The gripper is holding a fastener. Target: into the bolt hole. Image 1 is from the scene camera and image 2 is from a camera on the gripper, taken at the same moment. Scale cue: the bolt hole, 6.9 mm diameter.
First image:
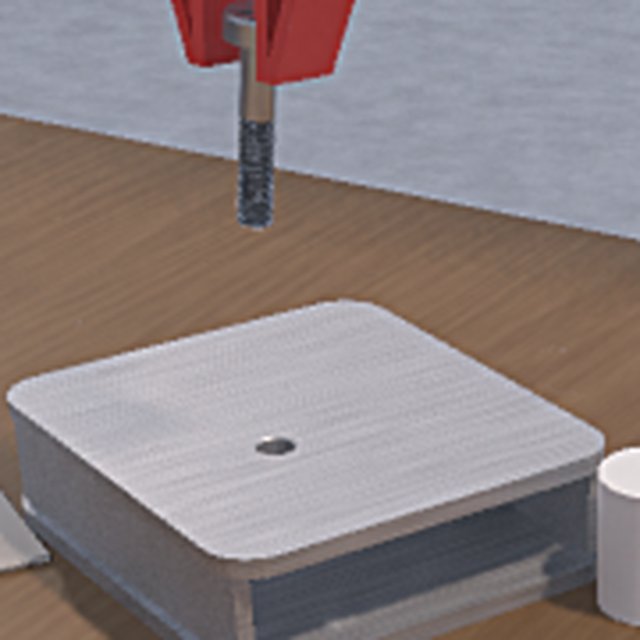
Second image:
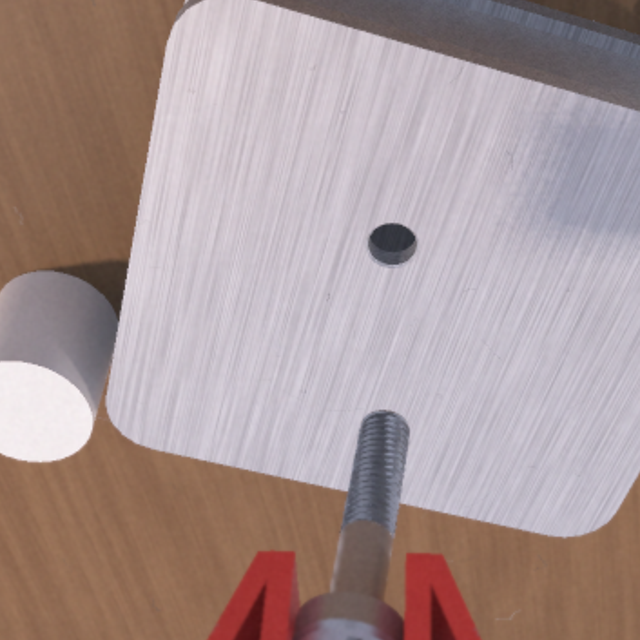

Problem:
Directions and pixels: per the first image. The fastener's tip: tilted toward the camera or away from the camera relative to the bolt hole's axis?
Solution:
away
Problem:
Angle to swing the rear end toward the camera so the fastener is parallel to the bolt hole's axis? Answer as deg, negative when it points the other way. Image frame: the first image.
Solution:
-2
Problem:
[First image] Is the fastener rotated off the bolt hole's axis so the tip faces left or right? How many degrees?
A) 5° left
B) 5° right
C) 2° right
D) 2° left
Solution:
A
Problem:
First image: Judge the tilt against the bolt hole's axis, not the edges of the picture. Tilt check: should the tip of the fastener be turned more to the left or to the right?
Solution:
right
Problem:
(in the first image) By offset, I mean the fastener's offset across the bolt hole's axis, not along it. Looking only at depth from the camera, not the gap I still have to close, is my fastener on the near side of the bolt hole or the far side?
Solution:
It's on the near side.
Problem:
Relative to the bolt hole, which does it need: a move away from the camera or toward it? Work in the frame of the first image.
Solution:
away
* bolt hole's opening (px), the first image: (275, 445)
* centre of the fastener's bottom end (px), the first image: (254, 222)
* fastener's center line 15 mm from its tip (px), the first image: (256, 130)
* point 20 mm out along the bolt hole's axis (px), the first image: (267, 334)
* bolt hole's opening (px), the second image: (392, 245)
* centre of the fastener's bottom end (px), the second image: (385, 427)
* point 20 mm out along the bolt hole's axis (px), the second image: (389, 332)
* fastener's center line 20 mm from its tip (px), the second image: (363, 555)
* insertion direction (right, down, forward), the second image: [0.01, -0.70, 0.72]
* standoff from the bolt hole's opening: 39.5 mm
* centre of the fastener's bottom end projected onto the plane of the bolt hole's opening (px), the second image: (392, 239)
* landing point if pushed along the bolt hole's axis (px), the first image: (271, 447)
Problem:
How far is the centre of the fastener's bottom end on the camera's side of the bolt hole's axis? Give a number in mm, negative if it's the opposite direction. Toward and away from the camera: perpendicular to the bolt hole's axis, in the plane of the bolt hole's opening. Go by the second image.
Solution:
+1.0
